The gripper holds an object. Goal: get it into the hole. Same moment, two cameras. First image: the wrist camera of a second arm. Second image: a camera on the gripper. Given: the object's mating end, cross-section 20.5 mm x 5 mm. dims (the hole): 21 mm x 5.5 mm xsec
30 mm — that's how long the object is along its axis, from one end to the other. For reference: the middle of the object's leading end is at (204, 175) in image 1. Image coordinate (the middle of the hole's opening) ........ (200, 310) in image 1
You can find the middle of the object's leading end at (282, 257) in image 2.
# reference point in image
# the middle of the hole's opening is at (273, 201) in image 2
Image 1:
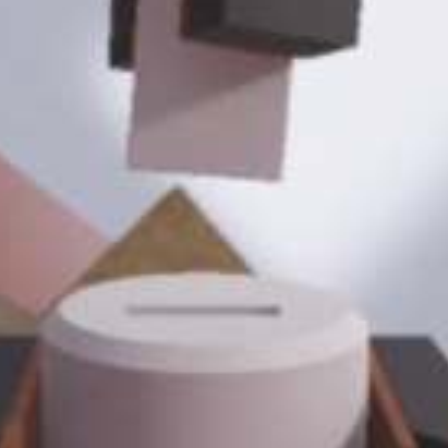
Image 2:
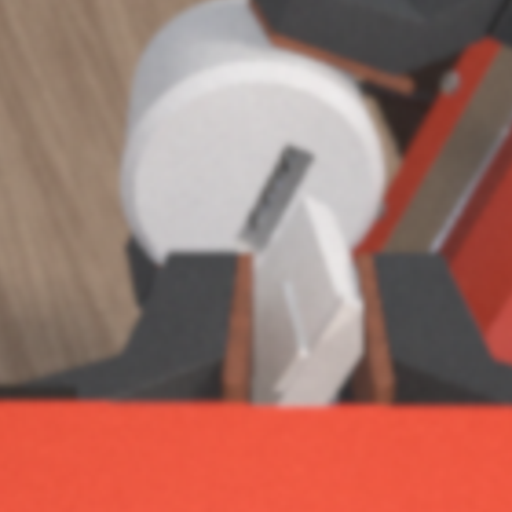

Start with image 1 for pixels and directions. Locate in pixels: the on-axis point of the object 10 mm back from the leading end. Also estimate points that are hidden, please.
(211, 99)
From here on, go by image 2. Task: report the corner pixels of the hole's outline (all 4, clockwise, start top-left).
(286, 142), (316, 154), (261, 256), (231, 246)
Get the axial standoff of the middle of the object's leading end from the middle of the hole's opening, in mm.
17.8
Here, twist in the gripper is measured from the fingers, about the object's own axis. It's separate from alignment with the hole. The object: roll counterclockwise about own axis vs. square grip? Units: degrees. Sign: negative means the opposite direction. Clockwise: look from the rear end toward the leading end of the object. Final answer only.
-30.2
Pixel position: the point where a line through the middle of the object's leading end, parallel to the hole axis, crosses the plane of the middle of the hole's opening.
(272, 196)
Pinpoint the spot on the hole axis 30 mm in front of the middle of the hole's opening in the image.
(292, 313)
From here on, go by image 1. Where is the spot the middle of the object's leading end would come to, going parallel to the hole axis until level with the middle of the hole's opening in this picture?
(204, 309)
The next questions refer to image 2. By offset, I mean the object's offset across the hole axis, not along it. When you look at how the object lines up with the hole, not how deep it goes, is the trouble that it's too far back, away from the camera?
No
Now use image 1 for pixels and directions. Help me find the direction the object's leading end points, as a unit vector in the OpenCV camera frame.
[-0.08, 1.00, 0.06]
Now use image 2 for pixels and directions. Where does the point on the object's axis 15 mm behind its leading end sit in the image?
(297, 314)
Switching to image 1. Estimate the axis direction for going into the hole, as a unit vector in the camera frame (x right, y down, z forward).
[0.00, 1.00, 0.05]
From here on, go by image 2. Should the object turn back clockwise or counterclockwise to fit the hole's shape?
counterclockwise
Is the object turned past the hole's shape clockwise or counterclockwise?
clockwise
